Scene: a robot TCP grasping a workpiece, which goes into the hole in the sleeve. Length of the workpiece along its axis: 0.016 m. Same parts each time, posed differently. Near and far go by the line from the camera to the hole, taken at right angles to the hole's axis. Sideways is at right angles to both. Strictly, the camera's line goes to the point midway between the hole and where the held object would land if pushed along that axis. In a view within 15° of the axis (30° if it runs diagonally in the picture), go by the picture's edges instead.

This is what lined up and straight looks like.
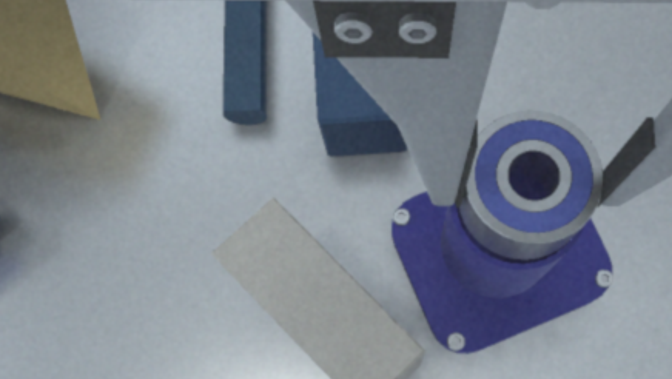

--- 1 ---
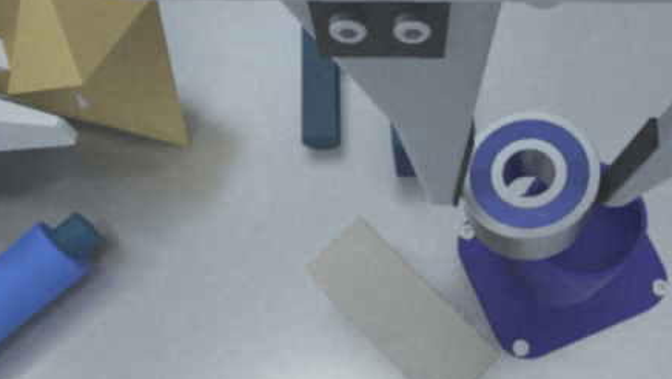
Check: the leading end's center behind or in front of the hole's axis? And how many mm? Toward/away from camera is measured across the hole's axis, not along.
10.8 mm in front
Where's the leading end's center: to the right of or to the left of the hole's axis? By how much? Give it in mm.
15.9 mm left
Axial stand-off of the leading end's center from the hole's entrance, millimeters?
20.3 mm

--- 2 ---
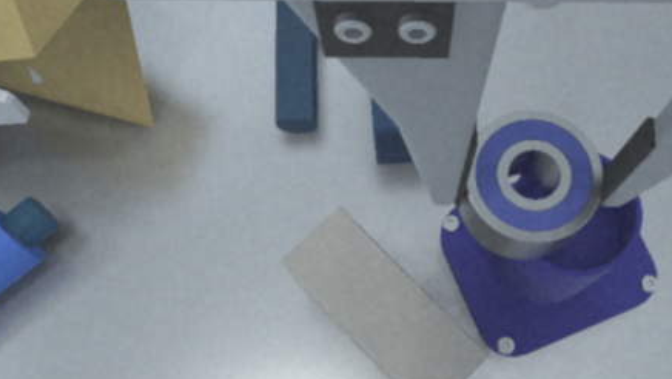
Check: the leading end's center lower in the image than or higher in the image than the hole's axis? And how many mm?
0.5 mm higher
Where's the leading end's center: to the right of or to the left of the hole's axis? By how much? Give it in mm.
17.1 mm left
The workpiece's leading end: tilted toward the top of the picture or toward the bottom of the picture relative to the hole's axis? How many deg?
1° down
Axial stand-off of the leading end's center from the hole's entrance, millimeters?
9.7 mm

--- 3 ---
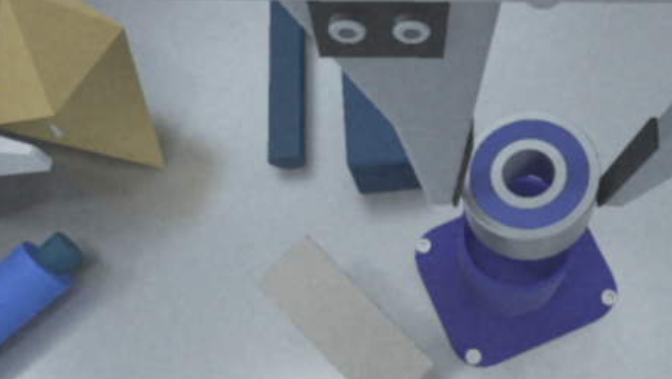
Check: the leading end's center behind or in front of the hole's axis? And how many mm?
0.1 mm in front
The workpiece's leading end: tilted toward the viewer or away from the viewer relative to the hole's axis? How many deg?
0°
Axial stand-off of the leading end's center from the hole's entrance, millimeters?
29.5 mm

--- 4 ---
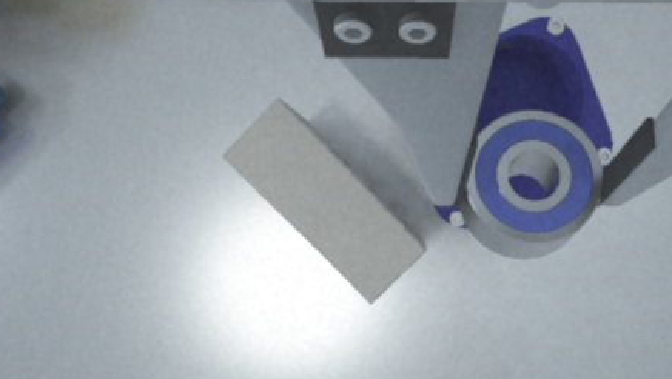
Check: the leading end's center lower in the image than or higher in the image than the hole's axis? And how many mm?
26.1 mm lower
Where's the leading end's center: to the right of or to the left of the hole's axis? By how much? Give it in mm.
0.9 mm left
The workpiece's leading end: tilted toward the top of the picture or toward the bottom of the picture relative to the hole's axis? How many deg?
18° down
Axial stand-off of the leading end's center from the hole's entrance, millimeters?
Unclear from nearly end-on: about 0 to 18 mm. A side view would help.

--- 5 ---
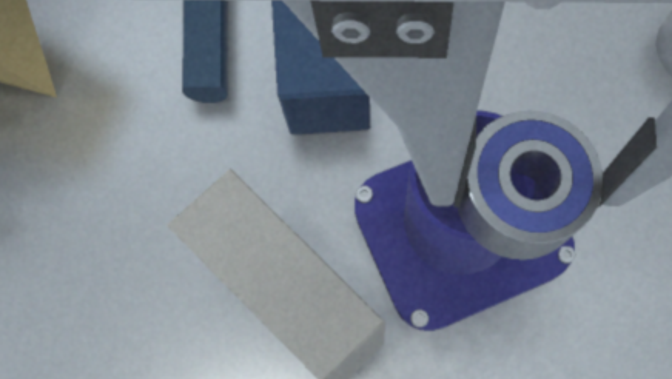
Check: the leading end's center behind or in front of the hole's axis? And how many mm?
2.2 mm in front
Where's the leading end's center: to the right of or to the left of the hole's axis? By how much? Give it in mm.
12.5 mm right
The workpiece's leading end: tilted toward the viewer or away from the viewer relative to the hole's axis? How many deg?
1° toward
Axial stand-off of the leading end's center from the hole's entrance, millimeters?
3.8 mm
